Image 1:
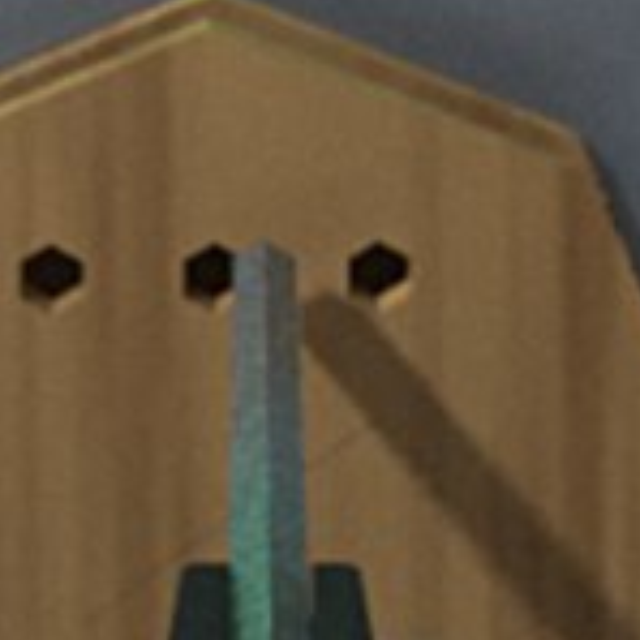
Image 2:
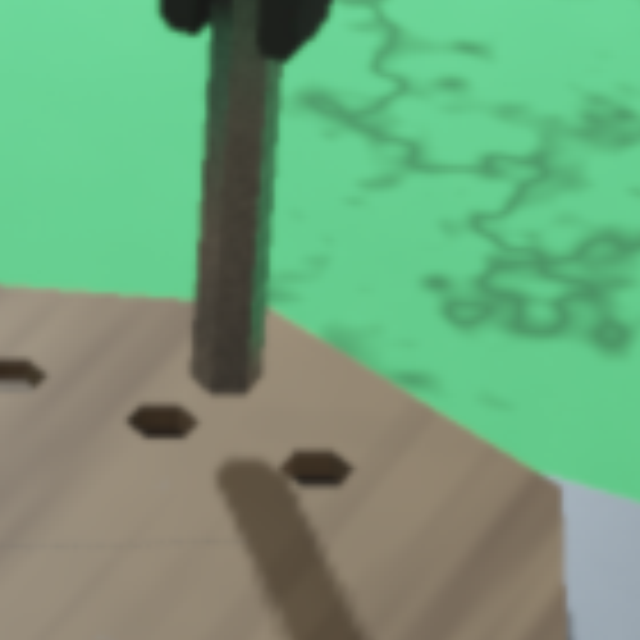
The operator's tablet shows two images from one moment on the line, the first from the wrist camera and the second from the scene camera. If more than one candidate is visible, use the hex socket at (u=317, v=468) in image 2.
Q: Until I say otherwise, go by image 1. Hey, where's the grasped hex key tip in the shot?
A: (264, 271)
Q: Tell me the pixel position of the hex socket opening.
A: (379, 276)
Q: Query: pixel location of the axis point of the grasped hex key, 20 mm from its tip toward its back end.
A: (266, 440)
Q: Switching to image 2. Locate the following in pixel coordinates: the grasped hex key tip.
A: (225, 380)
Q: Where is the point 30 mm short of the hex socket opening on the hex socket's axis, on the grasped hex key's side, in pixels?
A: (345, 145)
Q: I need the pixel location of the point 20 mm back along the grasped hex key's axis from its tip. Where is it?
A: (238, 174)
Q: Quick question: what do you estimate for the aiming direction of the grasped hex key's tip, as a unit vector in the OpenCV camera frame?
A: [-0.09, 0.83, 0.55]
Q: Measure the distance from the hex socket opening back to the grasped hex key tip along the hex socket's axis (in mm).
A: 3.9
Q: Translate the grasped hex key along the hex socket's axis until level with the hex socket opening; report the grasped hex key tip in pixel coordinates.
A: (222, 420)
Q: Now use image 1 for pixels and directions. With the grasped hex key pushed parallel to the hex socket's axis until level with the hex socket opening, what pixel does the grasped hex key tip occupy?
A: (264, 246)
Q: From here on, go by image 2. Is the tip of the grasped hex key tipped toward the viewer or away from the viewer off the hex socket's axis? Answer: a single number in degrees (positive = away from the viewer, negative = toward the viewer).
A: 3
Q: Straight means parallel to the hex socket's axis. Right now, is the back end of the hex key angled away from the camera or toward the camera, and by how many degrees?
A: Toward the camera, 3 degrees
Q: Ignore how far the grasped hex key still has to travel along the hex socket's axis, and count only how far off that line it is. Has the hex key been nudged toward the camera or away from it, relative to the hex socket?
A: Away from it
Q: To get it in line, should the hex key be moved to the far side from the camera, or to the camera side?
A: To the camera side, 6.1 mm.
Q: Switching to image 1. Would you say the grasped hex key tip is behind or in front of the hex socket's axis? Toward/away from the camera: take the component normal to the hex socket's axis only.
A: In front
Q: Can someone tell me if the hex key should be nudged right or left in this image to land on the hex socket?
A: It should be nudged right.
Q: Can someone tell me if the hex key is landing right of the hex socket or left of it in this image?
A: It's landing left of it.
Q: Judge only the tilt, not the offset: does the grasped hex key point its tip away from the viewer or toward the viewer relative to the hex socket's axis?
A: Toward
